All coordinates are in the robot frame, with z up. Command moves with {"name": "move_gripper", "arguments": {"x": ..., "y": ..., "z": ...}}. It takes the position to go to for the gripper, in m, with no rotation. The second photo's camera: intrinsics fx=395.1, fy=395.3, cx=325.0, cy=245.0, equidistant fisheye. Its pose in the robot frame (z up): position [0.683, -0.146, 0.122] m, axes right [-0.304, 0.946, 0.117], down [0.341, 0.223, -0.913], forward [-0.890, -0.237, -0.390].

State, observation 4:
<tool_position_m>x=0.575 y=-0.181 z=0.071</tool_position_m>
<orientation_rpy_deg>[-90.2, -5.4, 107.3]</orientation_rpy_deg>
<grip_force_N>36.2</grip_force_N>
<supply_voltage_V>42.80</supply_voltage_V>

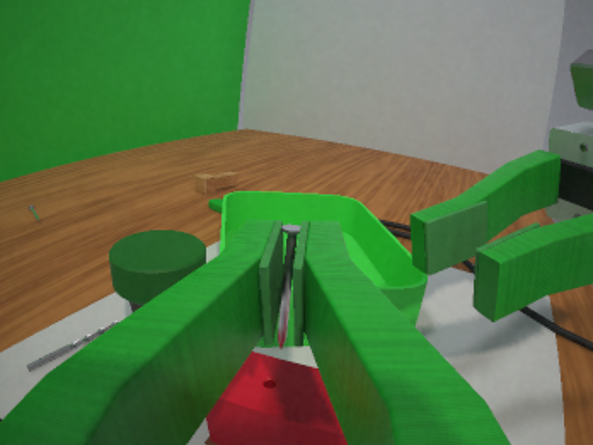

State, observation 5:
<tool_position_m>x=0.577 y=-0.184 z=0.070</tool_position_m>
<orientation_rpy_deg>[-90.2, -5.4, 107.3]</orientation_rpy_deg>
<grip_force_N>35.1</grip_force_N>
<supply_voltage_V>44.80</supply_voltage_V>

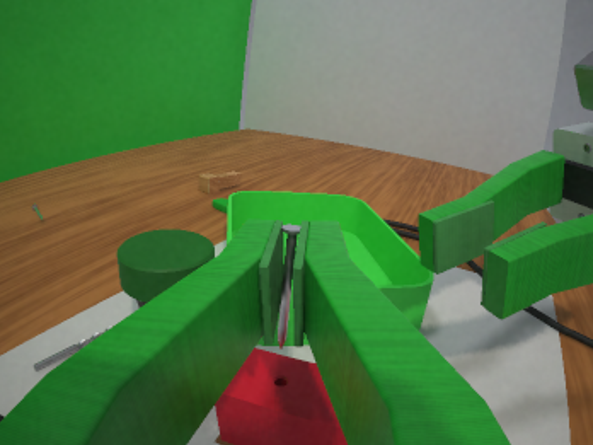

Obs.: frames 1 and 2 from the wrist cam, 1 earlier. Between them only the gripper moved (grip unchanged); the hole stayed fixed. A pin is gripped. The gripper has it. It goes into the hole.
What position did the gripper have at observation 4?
x=0.575 y=-0.181 z=0.071
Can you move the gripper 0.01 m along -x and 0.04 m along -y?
{"name": "move_gripper", "arguments": {"x": 0.567, "y": -0.224, "z": 0.070}}
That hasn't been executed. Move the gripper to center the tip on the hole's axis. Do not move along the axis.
{"name": "move_gripper", "arguments": {"x": 0.581, "y": -0.183, "z": 0.070}}
